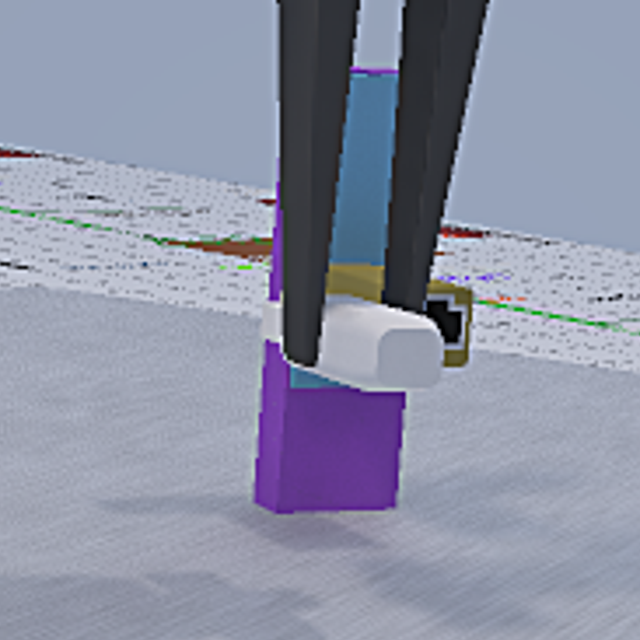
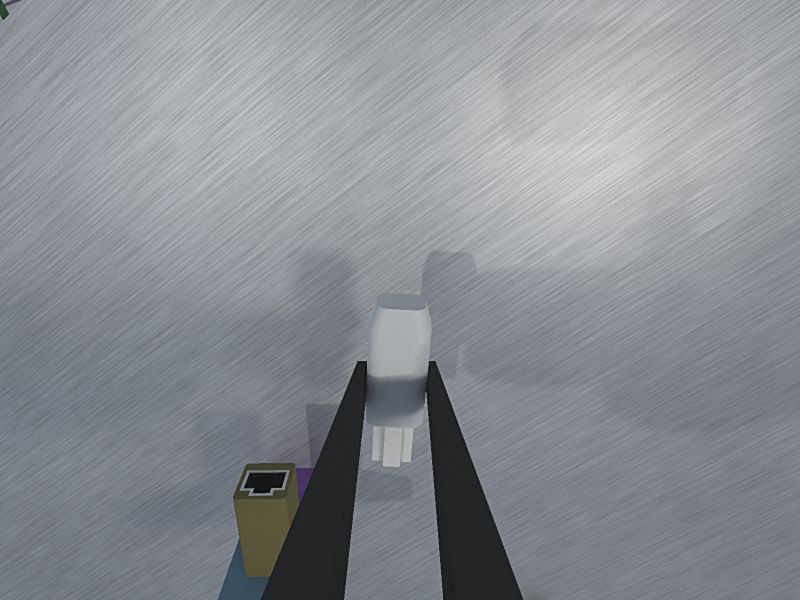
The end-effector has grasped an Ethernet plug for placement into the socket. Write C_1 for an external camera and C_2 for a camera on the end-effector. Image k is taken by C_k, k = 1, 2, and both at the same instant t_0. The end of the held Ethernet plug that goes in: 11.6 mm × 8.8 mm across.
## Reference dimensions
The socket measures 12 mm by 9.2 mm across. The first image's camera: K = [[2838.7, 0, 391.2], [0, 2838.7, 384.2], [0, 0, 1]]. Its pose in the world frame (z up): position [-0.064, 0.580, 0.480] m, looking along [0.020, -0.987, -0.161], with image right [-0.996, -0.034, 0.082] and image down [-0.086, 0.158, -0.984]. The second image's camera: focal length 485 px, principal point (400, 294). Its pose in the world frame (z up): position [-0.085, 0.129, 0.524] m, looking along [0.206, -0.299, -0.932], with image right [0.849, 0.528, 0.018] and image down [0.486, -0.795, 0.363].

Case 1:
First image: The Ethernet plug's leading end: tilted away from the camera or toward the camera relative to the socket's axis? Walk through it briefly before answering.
If it were straight, the Ethernet plug would be seen about 30° from end-on
It's seen about 26° from end-on
Its back end leans 30 - 26 = 4° toward the camera, so its leading end points away from the camera
Answer: Away
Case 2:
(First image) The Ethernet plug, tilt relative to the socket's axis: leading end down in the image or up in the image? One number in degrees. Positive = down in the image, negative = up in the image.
1
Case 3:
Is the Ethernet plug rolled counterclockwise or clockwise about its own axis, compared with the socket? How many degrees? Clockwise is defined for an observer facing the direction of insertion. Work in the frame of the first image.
Clockwise, 1 degree
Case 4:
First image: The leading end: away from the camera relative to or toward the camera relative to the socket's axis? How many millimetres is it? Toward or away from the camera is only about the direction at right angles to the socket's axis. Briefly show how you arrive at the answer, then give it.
The first image: leading end at (288, 320), socket at (435, 327)
The second image: leading end at (391, 454), socket at (265, 480)
Let g be the gap along the axis, d the offset away from the first image's camera, and s the offset downward in the first image
s ≈ 7.8 mm
In the first image it looks -27.2 mm out along the axis: 0.54 g + 0.84 d - 0.01 s = -27.2
In the second image it looks -1.0 mm out along the axis: 0.76 g + 0.37 d + 0.54 s = -1.0
Solving: g = 12.9 mm, d = -40.6 mm
Answer: Toward, 40.6 mm
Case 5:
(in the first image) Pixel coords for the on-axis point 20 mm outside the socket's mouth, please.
(488, 344)
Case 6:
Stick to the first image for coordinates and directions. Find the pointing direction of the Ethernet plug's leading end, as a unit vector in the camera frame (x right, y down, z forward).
[-0.45, -0.15, 0.88]
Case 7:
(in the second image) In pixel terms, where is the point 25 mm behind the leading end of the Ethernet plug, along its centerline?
(396, 385)
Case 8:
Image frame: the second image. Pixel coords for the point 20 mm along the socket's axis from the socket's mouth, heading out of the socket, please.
(258, 428)
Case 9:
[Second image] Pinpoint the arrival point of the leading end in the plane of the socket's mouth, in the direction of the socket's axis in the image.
(391, 486)
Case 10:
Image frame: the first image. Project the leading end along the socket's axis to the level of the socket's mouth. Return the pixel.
(259, 310)
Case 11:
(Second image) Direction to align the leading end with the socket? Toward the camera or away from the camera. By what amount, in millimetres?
Away, 10.2 mm
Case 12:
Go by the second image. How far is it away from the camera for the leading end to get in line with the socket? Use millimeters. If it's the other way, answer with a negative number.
10.2
